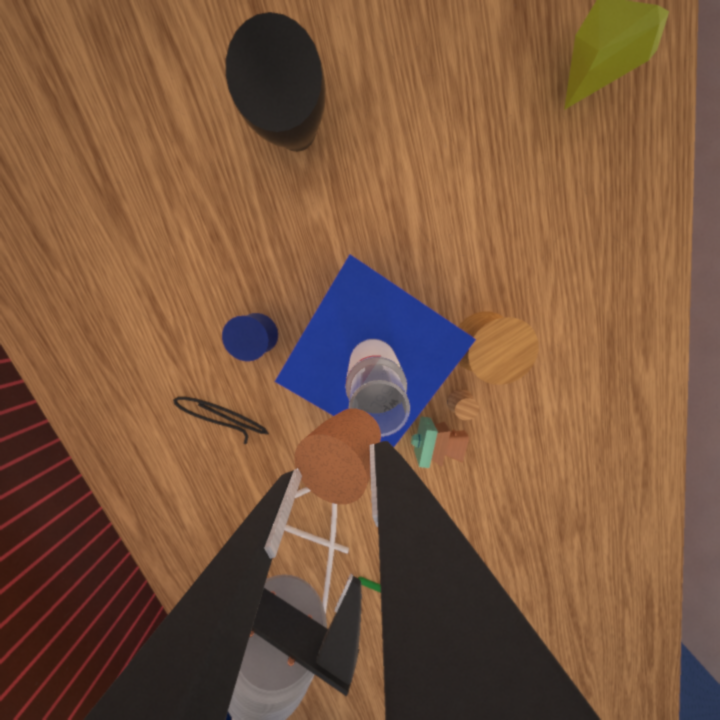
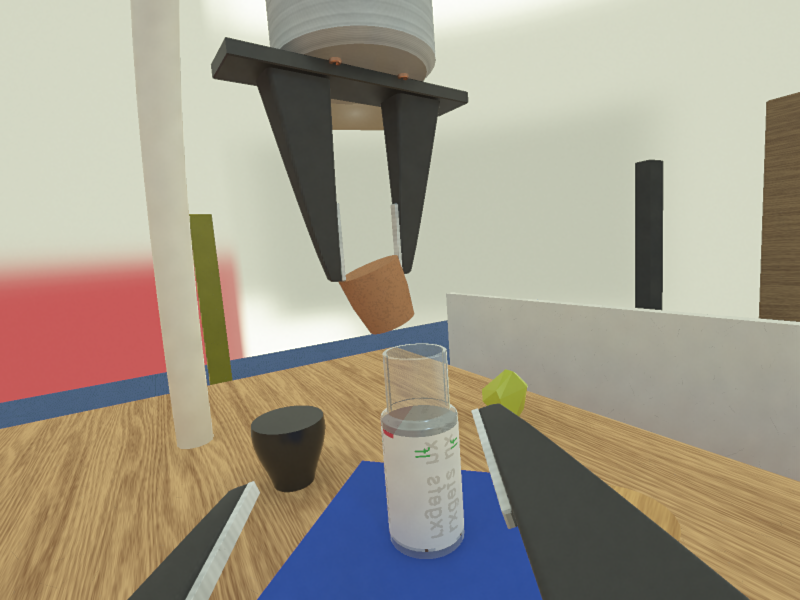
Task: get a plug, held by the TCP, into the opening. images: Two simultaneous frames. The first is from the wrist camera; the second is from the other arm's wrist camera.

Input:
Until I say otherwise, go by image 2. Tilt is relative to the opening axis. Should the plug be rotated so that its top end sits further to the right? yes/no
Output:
yes
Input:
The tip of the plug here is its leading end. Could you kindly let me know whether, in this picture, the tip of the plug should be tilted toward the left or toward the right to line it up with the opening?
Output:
The tip should be tilted toward the left.
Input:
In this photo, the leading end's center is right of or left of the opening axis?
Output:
left
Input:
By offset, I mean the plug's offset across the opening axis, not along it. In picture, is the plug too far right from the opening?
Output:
No
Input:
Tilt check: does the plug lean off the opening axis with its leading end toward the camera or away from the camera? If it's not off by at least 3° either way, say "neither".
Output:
away
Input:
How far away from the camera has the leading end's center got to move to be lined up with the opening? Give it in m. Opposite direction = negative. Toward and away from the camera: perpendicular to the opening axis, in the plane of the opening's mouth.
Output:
+0.0062
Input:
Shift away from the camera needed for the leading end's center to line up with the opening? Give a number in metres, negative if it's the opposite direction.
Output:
+0.0062
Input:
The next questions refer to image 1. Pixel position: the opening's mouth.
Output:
[379, 409]
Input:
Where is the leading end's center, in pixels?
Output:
[357, 431]
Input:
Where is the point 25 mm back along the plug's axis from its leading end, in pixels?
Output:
[333, 463]
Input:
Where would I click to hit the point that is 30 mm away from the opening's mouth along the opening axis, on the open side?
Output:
[383, 439]
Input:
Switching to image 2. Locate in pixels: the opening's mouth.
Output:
[414, 350]
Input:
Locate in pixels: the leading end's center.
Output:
[392, 322]
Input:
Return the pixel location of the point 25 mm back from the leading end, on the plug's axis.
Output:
[371, 276]
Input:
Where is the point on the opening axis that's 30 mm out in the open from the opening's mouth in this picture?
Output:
[410, 292]
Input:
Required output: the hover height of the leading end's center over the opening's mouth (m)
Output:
0.0167 m
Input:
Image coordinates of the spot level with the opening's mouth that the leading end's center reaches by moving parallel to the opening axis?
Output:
[394, 355]
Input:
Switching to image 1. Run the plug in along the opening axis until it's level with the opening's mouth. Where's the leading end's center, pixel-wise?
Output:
[357, 415]
